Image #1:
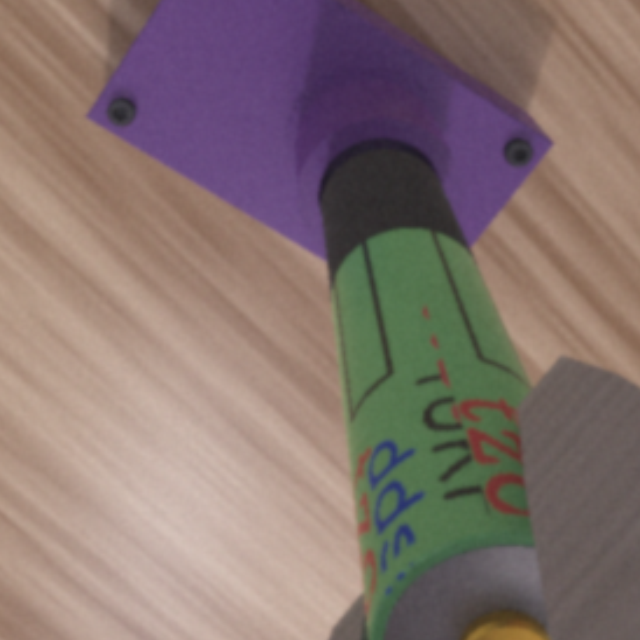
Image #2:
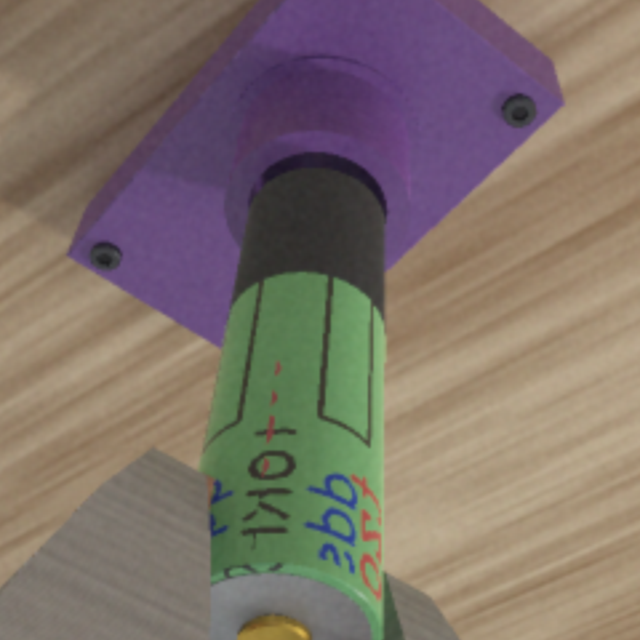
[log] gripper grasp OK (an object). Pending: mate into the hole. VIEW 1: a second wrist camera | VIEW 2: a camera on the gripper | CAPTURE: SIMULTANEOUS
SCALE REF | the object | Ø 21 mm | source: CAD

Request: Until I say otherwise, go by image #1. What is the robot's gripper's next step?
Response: It's lined up and straight, so push it straight in.

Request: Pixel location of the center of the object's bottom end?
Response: [382, 205]

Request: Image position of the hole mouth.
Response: [380, 195]

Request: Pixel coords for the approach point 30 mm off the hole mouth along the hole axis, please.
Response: [409, 302]

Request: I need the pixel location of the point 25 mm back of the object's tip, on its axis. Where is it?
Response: [407, 295]

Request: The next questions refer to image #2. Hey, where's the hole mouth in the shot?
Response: [317, 211]

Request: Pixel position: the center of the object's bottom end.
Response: [316, 224]

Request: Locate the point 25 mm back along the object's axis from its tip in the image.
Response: [305, 332]

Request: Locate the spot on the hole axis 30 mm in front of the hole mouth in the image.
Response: [304, 340]

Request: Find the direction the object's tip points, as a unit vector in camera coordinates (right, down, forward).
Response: [0.01, -0.54, 0.84]

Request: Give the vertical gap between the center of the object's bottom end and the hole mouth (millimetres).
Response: 3.5

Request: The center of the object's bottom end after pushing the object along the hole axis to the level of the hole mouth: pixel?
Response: [317, 211]

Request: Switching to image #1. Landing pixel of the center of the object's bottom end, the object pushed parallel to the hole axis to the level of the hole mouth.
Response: [380, 195]

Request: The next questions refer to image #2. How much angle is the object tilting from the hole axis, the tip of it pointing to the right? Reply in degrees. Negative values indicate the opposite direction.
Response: 0
